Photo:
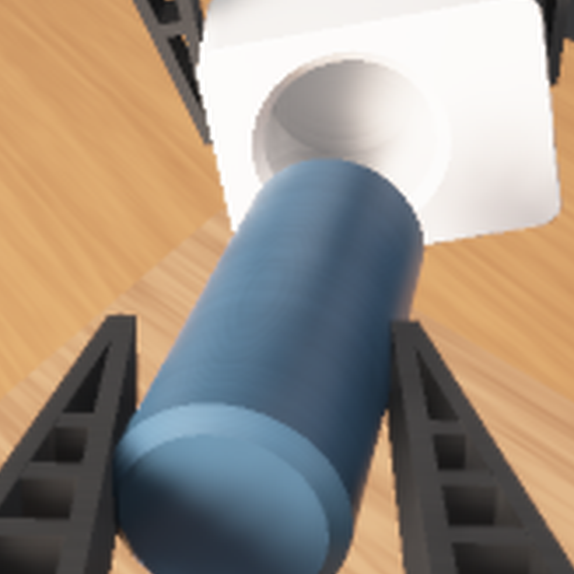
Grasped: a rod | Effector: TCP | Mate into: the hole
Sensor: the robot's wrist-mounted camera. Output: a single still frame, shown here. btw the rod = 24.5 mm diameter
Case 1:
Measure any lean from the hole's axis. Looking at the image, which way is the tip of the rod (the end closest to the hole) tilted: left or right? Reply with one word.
right

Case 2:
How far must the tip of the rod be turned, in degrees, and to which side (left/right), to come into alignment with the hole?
12 degrees, left

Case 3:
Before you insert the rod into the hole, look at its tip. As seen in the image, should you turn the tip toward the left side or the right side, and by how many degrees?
The left side, 12 degrees

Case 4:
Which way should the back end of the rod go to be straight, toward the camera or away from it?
Away from the camera, by 2°.

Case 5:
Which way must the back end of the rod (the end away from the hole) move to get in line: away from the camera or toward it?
Away from the camera

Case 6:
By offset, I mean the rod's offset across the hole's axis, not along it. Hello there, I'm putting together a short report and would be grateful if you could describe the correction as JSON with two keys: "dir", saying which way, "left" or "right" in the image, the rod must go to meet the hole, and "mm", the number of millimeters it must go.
{"dir": "right", "mm": 3.5}

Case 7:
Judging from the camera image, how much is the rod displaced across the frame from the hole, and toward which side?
3.5 mm toward the left
